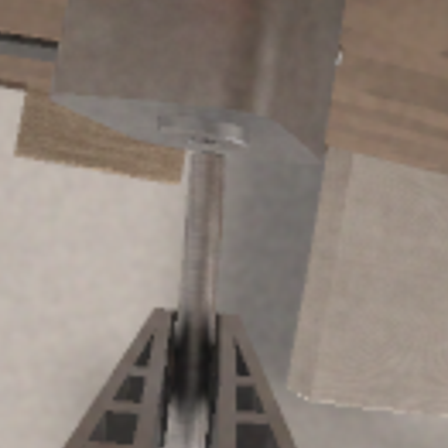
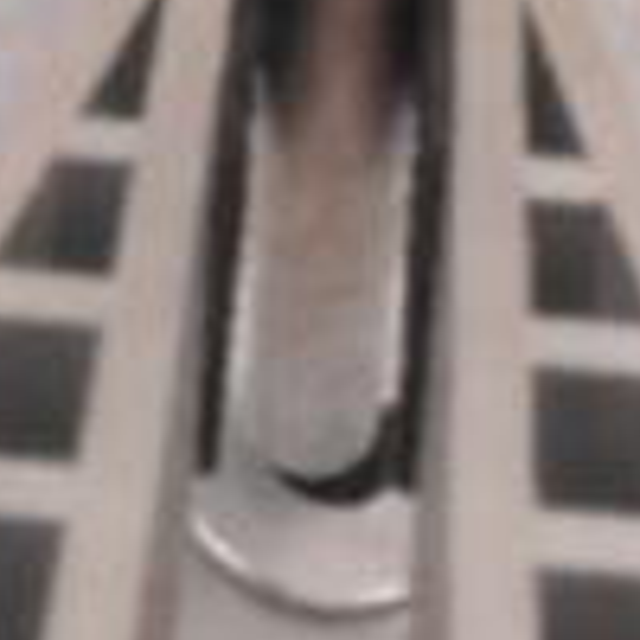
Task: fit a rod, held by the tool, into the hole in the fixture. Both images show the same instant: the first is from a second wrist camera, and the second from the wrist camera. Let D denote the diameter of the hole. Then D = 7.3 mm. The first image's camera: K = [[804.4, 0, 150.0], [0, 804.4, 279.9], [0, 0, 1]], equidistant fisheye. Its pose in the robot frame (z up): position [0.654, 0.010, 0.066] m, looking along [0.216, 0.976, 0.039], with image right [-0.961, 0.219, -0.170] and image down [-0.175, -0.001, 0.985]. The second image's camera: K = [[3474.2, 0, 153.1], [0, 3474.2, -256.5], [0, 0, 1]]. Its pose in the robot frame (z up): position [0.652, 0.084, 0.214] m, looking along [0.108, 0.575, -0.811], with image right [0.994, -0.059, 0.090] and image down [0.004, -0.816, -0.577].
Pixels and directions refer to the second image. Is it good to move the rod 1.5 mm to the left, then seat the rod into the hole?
Not yet. That move goes the wrong way. Tilt the rod's tail end 5° to the right, pivoting on its tip. Shift the rod 1.5 mm to the right. Then slide it straight in.
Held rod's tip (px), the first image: (209, 154)
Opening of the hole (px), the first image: (202, 141)
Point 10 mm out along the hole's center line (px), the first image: (194, 193)
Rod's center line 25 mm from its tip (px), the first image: (198, 286)
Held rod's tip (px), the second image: (310, 415)
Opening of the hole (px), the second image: (334, 438)
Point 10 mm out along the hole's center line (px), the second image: (360, 355)
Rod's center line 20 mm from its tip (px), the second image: (325, 235)
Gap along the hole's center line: 2.3 mm
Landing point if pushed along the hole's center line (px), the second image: (305, 433)
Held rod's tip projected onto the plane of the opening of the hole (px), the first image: (211, 142)
